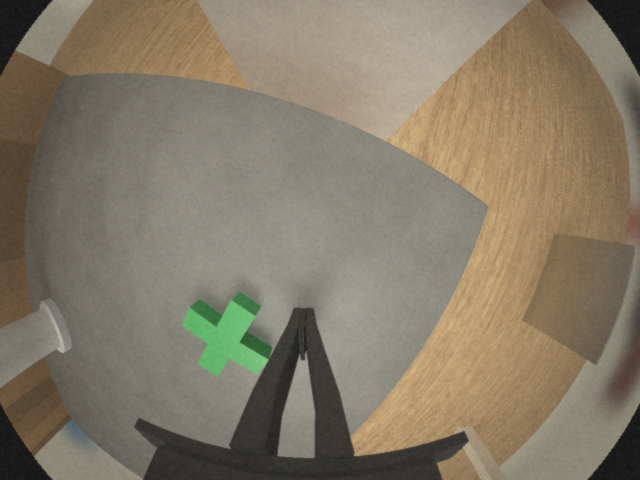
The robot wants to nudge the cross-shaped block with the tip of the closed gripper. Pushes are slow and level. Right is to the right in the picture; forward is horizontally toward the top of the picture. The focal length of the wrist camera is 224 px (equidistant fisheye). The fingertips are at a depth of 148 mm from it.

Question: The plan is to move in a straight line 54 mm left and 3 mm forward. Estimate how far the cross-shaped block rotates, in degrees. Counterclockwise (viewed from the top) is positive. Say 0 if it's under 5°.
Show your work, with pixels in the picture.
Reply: The push goes from (304, 321) to (230, 314).
In the picture, it goes mostly left.
The center of mass is at (226, 337).
The push's line passes above the center of mass.
Pushing left, above the center of mass, turns it counterclockwise.
Answer: 35
